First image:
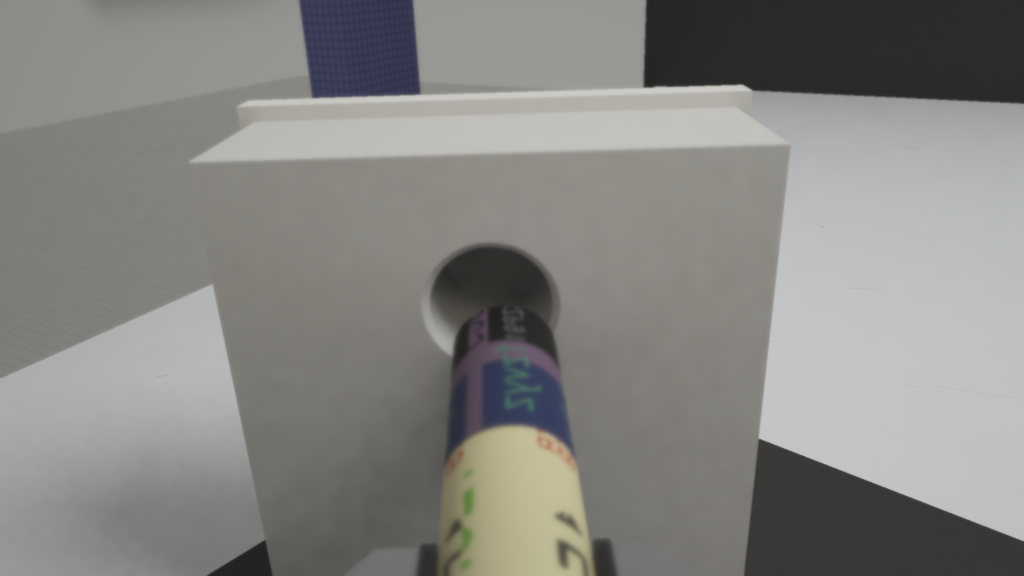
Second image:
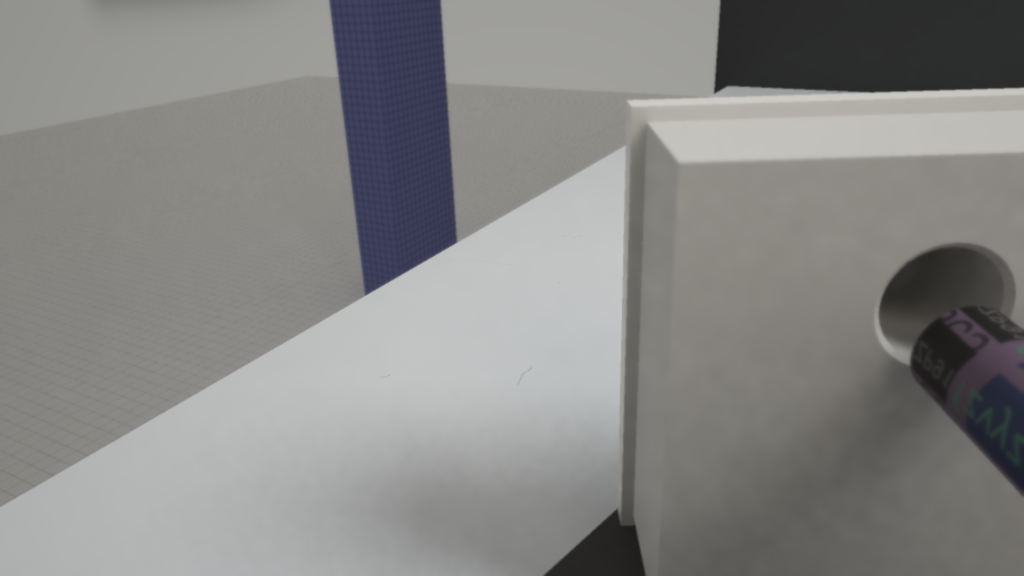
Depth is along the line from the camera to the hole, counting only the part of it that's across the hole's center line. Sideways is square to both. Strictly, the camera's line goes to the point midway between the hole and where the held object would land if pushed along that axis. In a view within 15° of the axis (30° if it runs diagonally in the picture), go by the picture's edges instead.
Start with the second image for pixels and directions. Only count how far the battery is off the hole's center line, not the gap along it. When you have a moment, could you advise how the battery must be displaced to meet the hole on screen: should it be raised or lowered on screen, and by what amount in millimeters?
Raised, 2.9 mm
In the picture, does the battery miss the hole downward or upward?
It misses downward in the picture.
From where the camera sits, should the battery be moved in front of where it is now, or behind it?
in front
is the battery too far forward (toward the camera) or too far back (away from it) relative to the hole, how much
too far back, 4.7 mm
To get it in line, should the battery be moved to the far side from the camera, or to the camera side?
To the camera side, 4.7 mm.
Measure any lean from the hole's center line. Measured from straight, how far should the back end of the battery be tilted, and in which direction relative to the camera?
4°, toward the camera
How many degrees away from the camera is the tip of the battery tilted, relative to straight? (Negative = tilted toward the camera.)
-4°
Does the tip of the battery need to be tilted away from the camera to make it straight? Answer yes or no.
yes
